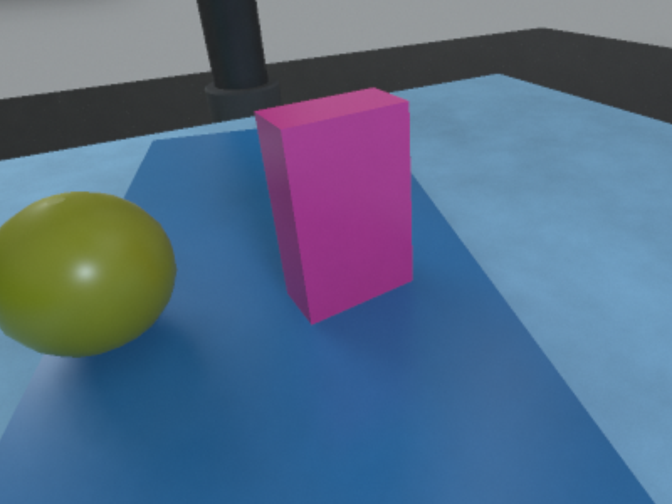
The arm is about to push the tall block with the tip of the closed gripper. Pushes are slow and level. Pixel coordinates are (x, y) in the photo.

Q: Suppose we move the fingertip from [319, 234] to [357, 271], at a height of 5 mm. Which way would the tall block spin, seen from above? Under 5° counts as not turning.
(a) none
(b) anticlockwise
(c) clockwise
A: c
